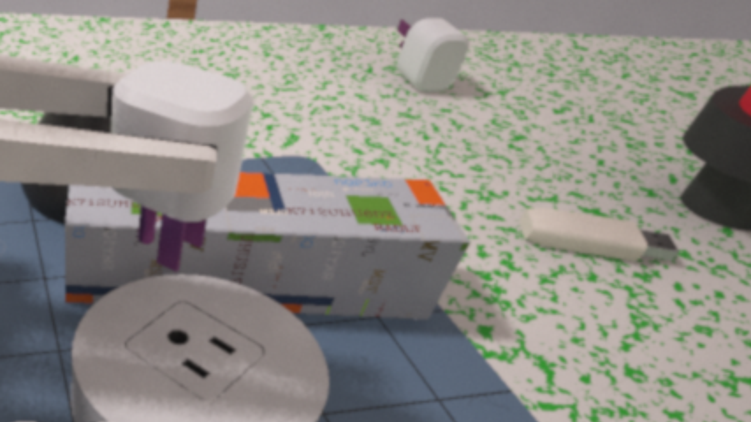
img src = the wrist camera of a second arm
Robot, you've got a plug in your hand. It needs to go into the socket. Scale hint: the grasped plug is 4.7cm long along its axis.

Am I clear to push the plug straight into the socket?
Not yet. Roll the plug 7° clockwise, as seen from its top. Shift the plug 13.2 mm to the right and 13.0 mm toward the viewer. Then guide it straight in.
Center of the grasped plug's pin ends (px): [163, 248]
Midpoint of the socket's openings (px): [194, 347]
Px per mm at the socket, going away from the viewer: 2.5
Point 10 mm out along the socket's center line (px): [199, 322]
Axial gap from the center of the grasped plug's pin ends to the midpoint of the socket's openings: 23.5 mm
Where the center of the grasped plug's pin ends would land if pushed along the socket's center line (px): [154, 310]
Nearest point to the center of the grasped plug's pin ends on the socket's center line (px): [207, 285]
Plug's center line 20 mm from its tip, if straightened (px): [172, 185]
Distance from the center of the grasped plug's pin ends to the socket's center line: 18.5 mm
